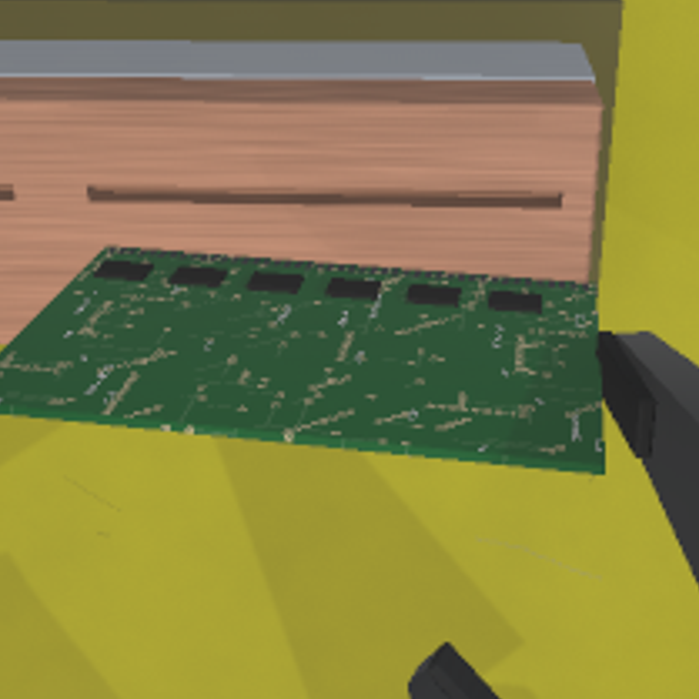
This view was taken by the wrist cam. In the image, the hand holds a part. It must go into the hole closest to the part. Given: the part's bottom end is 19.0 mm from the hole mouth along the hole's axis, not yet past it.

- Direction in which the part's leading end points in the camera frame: [0.19, -0.37, 0.91]
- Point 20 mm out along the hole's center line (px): [313, 235]
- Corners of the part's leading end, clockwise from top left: [117, 246], [583, 281], [582, 290], [118, 254]
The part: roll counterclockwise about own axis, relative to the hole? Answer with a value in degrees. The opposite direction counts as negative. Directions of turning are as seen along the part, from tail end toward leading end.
-1
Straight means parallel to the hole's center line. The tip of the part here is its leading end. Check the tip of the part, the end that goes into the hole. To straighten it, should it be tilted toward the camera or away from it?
Toward the camera
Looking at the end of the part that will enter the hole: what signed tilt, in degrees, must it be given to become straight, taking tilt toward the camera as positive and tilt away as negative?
2°
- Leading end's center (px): [343, 267]
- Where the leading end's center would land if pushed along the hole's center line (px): [348, 229]
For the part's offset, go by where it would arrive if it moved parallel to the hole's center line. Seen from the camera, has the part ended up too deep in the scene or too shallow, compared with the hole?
Too deep
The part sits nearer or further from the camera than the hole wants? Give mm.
Further, 6 mm.
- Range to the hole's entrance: 25.4 cm
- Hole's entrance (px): [321, 196]
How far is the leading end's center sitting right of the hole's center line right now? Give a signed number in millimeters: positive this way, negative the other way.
+7
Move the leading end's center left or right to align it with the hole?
Left
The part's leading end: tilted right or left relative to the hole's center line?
Right
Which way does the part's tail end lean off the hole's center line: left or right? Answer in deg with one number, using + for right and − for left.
-6
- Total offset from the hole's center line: 9 mm
